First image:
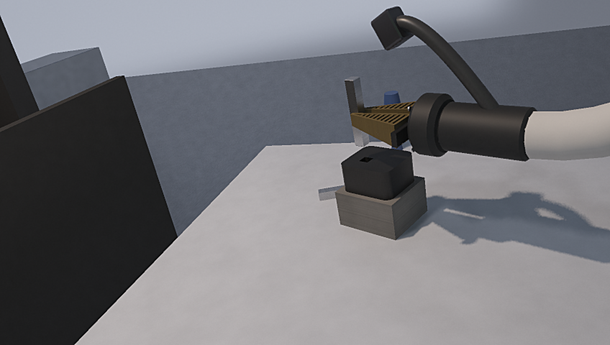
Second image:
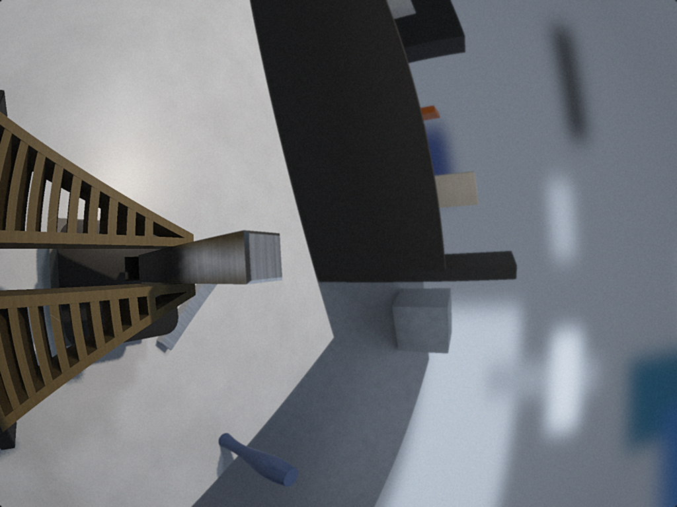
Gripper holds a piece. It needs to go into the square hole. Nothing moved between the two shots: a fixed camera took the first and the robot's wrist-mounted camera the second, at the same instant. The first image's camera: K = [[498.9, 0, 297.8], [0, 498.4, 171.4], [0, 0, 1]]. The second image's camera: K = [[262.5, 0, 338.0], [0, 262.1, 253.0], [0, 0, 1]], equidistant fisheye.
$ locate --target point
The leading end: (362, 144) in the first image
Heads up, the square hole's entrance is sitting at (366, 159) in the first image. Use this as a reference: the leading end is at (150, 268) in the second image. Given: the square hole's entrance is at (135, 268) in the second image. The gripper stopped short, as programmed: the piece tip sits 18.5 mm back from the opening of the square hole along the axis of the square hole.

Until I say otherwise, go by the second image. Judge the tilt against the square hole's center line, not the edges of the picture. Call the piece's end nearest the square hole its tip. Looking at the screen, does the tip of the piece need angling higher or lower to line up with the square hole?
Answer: Higher
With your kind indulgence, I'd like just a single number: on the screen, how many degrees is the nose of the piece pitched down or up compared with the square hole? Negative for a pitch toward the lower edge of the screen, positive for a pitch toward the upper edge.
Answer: -2°
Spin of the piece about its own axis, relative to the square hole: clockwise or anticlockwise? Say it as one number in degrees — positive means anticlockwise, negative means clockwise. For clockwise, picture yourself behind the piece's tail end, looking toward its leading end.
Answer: 0
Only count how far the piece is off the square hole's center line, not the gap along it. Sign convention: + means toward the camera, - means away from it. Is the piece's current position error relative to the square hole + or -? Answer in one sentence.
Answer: The error is -.
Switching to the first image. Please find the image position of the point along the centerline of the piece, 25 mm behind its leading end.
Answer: (359, 123)
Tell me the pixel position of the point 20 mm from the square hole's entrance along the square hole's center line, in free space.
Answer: (363, 143)
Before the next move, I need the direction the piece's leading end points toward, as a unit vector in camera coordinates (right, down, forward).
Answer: [0.20, 0.88, 0.42]
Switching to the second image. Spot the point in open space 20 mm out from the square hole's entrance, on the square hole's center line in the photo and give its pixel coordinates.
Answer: (147, 268)
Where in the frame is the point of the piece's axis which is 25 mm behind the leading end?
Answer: (171, 266)
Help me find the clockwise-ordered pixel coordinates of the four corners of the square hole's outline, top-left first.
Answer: (124, 256), (145, 256), (146, 279), (125, 281)
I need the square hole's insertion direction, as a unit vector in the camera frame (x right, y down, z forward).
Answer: [-0.87, 0.05, 0.49]
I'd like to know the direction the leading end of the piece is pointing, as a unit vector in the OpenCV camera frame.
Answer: [-0.87, 0.07, 0.49]
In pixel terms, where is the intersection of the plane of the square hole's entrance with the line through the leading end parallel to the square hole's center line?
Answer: (138, 268)
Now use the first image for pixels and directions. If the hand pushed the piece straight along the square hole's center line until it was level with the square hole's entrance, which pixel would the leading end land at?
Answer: (364, 159)
